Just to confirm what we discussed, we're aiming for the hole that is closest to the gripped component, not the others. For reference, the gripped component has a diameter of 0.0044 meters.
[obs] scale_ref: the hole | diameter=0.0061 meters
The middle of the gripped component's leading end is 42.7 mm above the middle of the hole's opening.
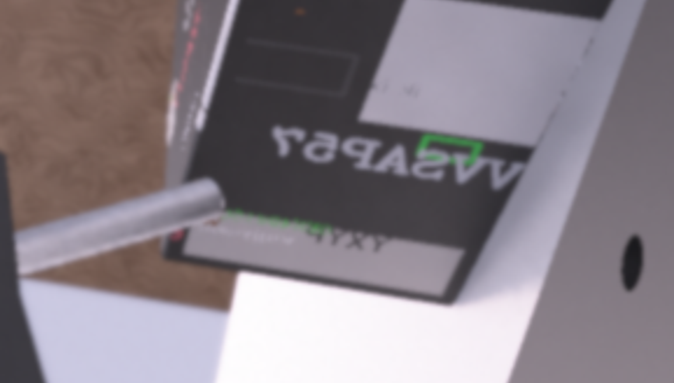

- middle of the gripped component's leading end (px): [214, 197]
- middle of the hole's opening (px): [632, 263]
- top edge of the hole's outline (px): [635, 234]
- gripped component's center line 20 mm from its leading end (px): [51, 244]
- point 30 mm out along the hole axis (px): [338, 216]
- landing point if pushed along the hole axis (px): [622, 261]
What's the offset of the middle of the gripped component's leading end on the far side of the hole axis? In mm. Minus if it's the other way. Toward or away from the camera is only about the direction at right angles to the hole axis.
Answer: 3
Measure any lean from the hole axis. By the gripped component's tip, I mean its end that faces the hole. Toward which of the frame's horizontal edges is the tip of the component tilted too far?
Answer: Toward the top edge
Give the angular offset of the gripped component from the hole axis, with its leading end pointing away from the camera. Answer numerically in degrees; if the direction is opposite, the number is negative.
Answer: 24
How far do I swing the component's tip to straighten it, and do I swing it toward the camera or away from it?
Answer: 24°, toward the camera
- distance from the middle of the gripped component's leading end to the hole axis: 3 mm
